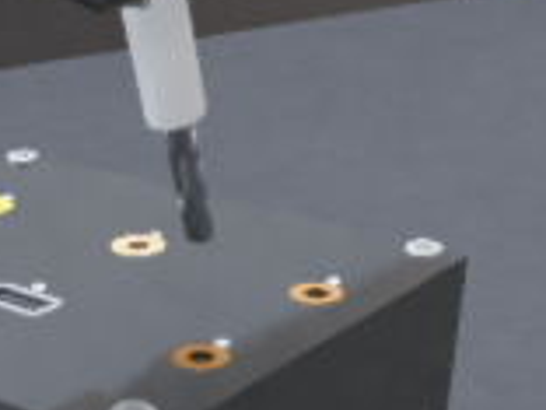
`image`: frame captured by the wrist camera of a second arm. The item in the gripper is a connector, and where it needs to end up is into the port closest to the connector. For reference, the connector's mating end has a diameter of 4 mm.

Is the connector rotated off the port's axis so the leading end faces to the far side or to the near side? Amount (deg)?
far side, 11°
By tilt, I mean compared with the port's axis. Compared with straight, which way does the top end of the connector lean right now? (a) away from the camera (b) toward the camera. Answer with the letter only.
b
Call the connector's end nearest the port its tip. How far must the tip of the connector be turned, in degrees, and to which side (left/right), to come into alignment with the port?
10 degrees, left
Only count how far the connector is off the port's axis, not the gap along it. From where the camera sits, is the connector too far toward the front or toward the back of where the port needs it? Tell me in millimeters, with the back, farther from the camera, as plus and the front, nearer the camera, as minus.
+6.2 mm
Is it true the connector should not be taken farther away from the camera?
Yes
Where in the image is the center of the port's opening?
(201, 356)
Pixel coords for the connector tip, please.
(200, 238)
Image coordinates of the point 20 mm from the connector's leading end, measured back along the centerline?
(172, 98)
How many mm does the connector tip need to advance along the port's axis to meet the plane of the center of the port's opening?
14.9 mm
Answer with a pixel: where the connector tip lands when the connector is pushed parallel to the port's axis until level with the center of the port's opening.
(201, 339)
